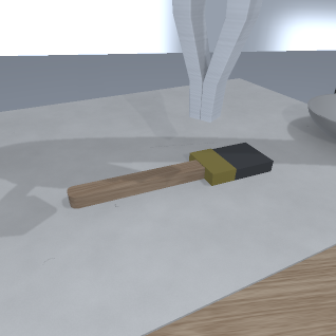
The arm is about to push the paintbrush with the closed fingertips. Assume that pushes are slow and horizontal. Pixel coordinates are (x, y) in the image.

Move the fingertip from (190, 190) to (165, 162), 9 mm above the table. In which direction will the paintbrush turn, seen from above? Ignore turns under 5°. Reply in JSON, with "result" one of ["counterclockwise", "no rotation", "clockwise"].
{"result": "clockwise"}
